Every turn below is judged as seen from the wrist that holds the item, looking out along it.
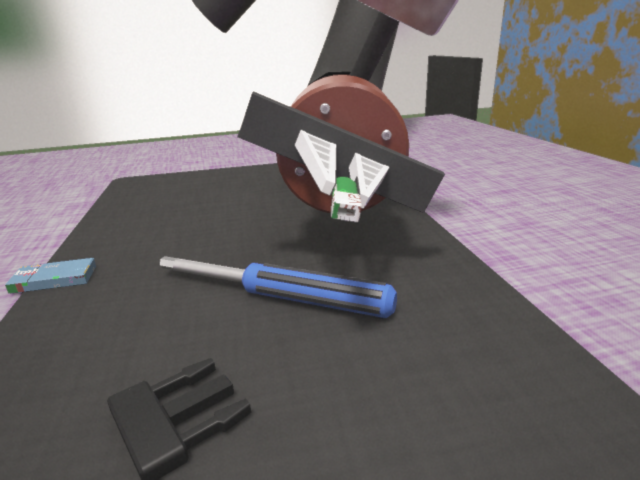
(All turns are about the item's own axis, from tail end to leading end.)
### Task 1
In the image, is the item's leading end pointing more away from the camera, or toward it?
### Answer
toward

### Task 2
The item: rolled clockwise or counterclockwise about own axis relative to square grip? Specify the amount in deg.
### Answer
clockwise, 14°
